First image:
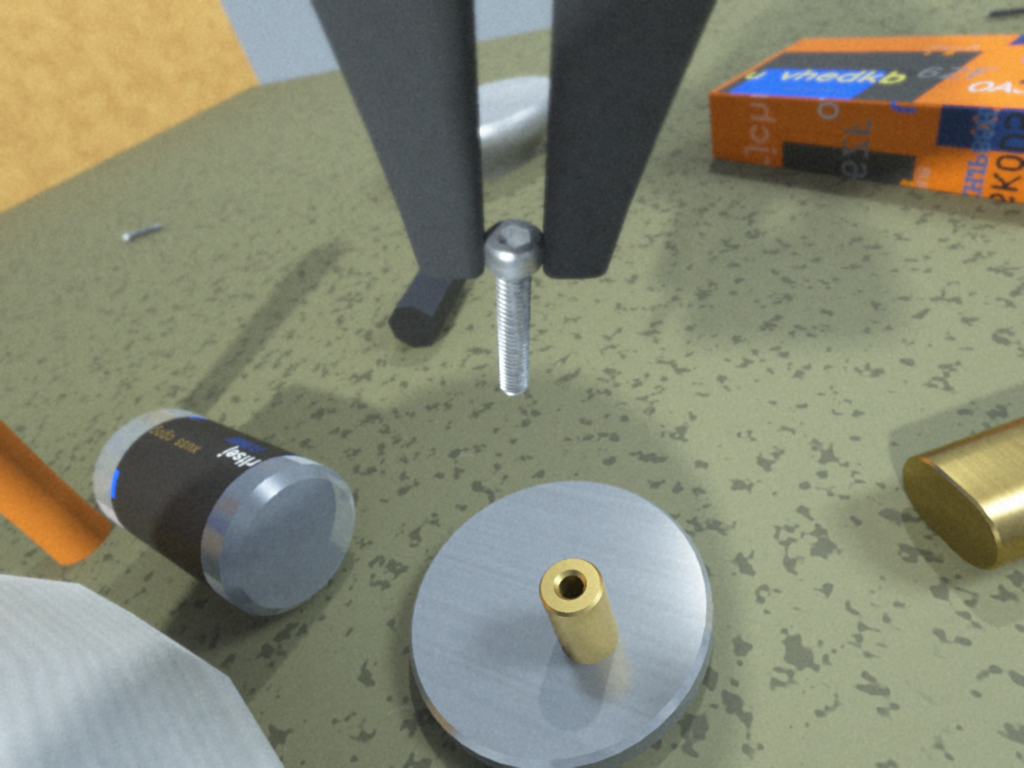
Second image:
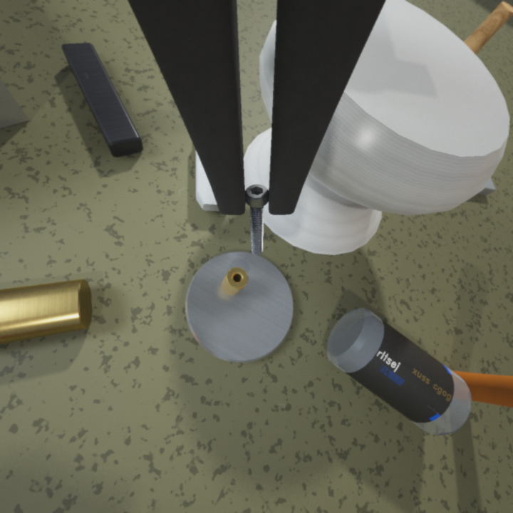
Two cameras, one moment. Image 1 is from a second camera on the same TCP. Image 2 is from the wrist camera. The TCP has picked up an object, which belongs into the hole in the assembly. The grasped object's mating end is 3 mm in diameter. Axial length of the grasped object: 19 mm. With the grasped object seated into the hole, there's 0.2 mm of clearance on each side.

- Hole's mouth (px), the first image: x=570, y=584
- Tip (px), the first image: x=513, y=384
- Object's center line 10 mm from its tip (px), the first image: x=513, y=318
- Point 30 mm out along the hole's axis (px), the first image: x=510, y=421
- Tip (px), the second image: x=256, y=250
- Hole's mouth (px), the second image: x=237, y=277
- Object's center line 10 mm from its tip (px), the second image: x=256, y=223
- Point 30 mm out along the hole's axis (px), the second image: x=258, y=248
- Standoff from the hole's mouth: 33.2 mm
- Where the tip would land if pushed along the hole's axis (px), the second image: x=234, y=282
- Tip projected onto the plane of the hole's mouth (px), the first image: x=578, y=570

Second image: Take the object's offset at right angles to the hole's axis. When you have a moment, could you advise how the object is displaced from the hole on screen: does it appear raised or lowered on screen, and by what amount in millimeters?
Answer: Lowered, 1.9 mm

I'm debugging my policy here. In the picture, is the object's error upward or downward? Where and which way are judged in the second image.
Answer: Downward

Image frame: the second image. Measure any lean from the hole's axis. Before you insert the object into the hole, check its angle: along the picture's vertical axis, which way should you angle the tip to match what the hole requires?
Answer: Up

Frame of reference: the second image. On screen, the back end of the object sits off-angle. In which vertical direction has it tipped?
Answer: Up

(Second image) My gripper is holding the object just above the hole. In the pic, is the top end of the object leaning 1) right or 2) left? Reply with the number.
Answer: 2

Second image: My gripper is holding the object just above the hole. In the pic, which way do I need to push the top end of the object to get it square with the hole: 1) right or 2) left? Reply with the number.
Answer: 1

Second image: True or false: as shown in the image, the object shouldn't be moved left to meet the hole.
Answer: True

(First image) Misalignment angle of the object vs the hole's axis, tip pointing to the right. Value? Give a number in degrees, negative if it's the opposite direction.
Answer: -11

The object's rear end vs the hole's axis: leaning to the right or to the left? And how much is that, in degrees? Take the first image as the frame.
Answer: 11° right
